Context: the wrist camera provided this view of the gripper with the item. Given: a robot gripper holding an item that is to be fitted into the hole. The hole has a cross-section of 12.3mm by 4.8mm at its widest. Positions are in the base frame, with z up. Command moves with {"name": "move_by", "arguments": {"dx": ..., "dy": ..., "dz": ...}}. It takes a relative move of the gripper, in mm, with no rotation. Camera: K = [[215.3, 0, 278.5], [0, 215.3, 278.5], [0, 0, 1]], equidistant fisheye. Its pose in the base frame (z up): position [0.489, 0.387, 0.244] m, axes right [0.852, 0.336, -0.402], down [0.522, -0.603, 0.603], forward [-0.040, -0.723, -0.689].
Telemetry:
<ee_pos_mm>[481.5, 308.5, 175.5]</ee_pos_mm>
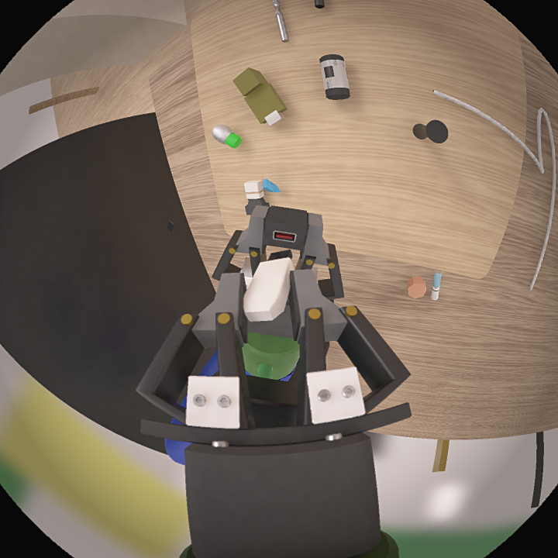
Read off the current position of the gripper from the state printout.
[481.5, 308.5, 175.5]
